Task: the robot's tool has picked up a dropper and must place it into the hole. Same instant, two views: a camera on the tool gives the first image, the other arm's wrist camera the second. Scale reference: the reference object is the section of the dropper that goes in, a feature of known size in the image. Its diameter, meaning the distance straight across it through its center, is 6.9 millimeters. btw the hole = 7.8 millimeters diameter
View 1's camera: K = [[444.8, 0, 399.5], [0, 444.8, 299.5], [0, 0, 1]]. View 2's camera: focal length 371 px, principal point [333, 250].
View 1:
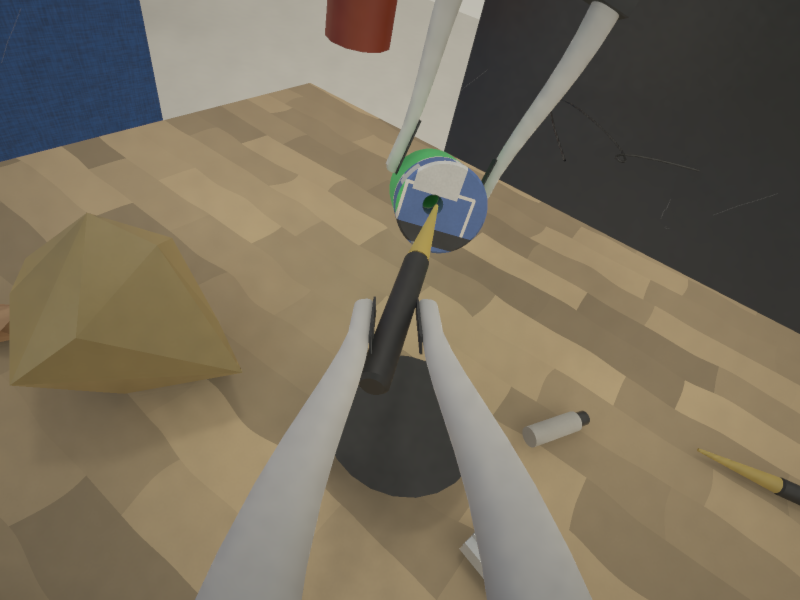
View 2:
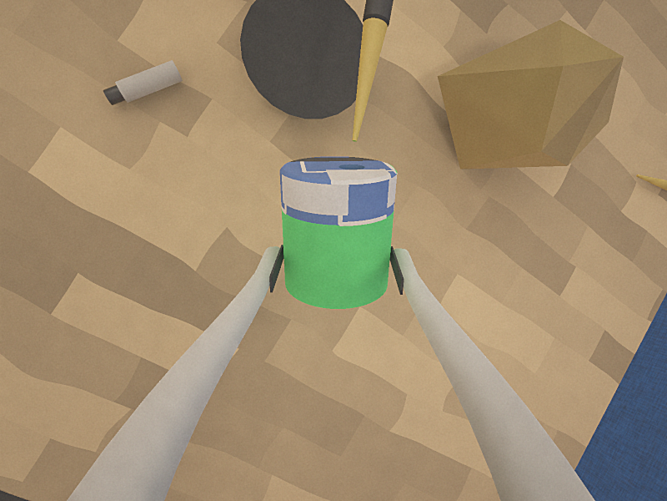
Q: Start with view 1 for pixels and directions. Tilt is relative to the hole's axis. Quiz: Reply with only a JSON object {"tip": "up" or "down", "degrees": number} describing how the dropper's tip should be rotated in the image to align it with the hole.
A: {"tip": "down", "degrees": 16}

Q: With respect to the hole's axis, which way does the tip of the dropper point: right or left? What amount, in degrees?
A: 18° right

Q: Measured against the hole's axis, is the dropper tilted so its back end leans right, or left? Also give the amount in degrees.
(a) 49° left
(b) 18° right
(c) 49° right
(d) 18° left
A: d

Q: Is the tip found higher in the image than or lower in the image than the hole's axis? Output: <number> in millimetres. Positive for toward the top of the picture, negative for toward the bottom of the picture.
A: 1.3

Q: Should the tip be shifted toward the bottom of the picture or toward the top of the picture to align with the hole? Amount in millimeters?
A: 1.3 mm down
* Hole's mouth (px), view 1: [432, 205]
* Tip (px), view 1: [436, 206]
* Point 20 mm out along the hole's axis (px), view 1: [441, 218]
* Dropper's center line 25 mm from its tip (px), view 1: [422, 245]
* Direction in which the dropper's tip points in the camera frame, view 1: [0.23, -0.64, 0.73]
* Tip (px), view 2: [354, 140]
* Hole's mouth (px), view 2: [351, 166]
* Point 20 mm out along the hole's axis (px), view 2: [354, 94]
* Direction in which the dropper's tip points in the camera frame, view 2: [-0.18, 0.98, 0.03]
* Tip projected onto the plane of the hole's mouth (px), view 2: [353, 167]
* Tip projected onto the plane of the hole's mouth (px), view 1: [433, 201]
